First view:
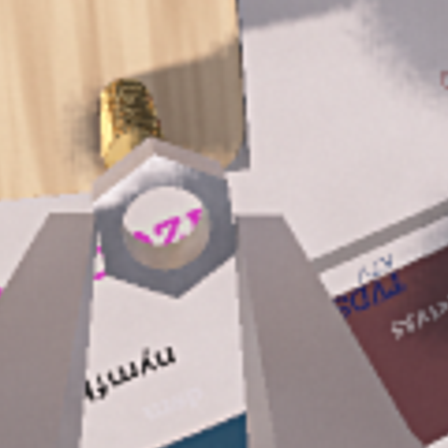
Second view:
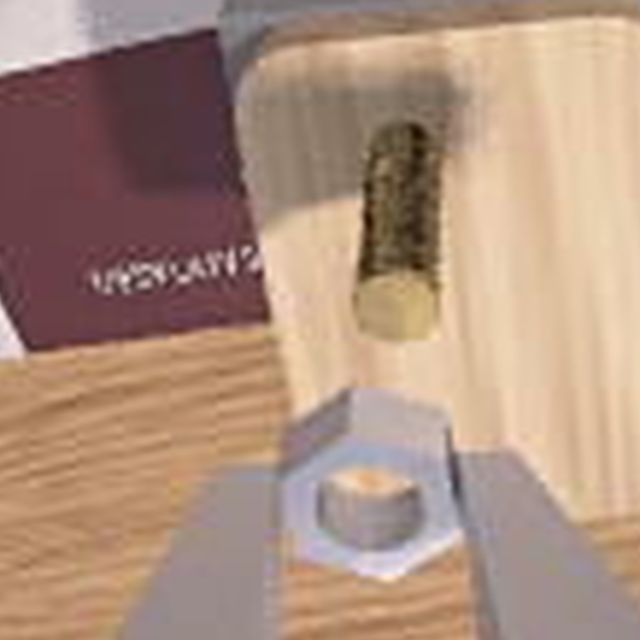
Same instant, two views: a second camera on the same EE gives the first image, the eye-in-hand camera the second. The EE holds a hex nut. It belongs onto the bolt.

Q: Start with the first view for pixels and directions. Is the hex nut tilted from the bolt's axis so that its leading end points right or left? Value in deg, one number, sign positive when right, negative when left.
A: 0
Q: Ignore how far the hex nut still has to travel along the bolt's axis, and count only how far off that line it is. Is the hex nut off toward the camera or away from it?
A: toward
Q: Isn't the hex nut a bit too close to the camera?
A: Yes
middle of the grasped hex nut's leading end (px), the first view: (160, 205)
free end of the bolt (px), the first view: (137, 160)
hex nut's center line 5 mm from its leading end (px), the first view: (163, 219)
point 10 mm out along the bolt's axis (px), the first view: (141, 180)
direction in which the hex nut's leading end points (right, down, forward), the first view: [-0.08, -0.17, 0.98]
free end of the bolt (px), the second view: (397, 308)
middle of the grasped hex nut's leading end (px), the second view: (373, 455)
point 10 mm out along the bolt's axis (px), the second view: (394, 360)
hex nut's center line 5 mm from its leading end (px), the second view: (371, 487)
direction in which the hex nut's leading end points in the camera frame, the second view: [-0.05, -0.38, 0.92]
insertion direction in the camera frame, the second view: [-0.05, -0.38, 0.92]
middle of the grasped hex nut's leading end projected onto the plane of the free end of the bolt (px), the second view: (382, 318)
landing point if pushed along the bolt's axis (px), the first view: (148, 152)
